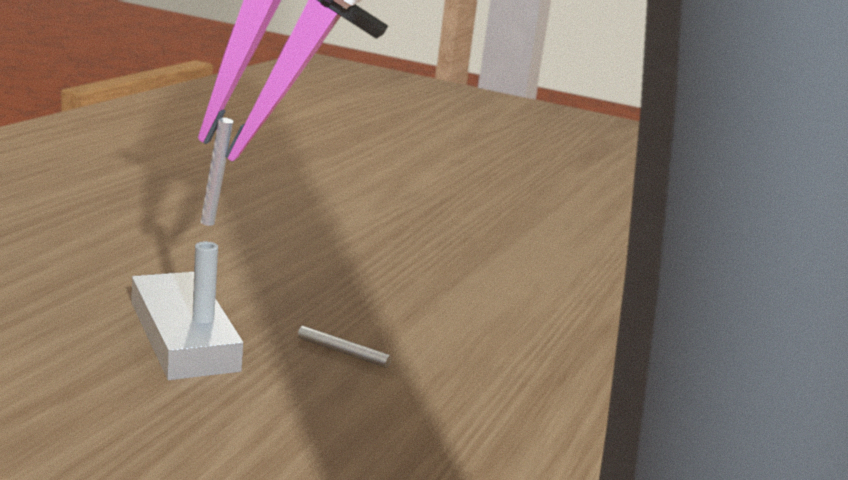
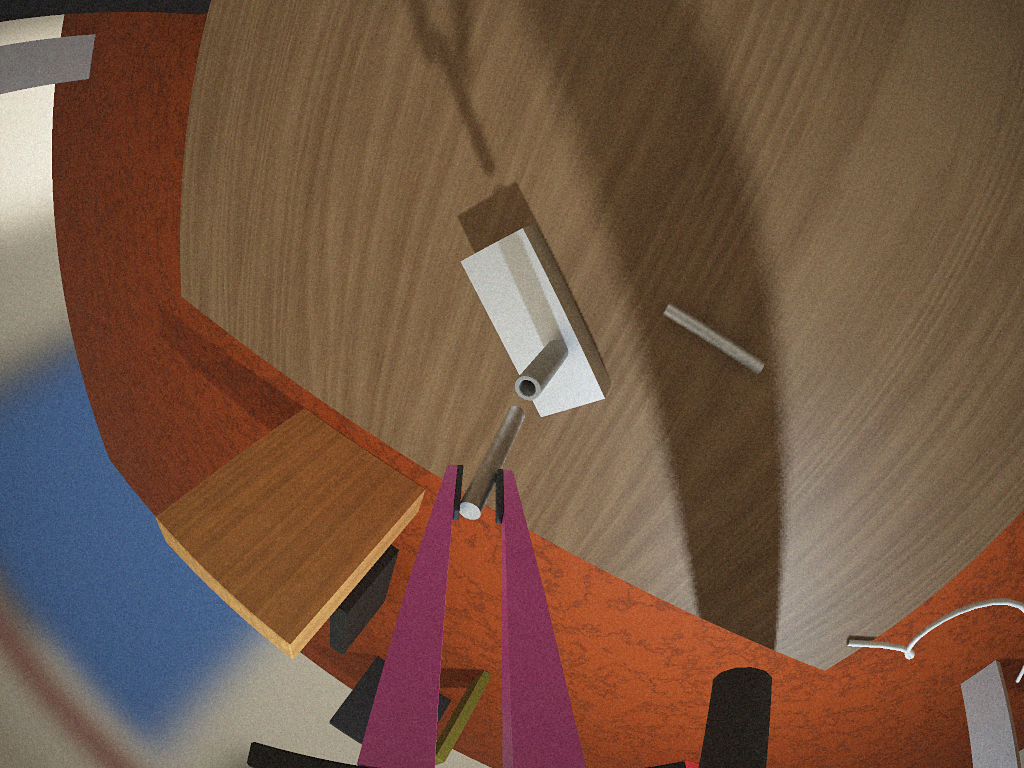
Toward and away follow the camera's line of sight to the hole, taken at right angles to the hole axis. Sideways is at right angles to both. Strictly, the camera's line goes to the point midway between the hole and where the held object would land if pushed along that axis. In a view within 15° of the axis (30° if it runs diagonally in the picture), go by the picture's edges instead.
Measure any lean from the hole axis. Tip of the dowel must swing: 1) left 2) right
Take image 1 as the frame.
2
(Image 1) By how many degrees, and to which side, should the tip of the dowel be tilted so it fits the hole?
6.9° to the right
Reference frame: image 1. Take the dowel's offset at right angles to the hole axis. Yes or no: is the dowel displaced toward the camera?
Yes
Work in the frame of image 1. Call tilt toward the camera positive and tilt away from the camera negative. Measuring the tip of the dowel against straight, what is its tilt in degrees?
-3.0°
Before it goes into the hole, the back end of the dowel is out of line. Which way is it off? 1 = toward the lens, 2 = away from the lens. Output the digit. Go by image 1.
1
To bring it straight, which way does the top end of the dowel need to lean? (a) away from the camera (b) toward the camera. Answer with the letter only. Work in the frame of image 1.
a
